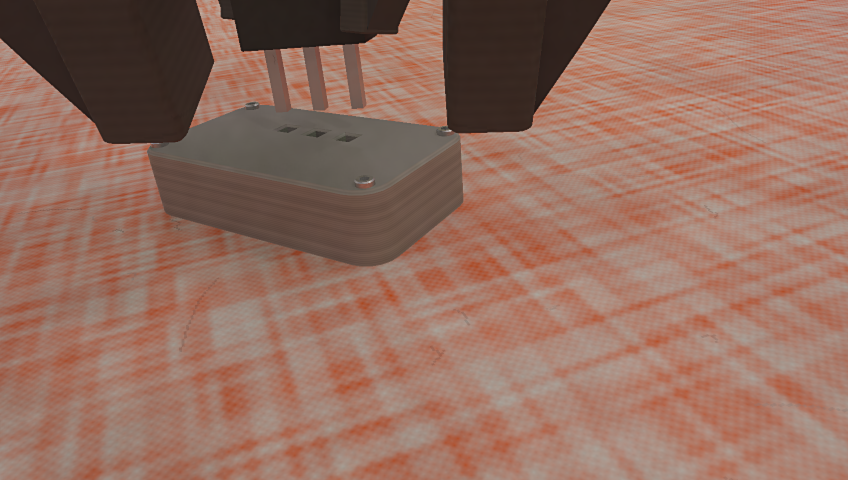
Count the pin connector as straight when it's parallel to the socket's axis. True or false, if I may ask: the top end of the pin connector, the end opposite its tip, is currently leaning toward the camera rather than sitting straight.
False

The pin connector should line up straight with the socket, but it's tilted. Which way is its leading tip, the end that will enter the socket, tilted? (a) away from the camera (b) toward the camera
b

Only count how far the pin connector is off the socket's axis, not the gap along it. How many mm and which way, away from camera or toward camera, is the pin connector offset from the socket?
2 mm toward the camera.

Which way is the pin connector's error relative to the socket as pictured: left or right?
Right

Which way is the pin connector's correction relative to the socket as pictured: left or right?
Left

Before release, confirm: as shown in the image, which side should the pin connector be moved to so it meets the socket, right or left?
Left
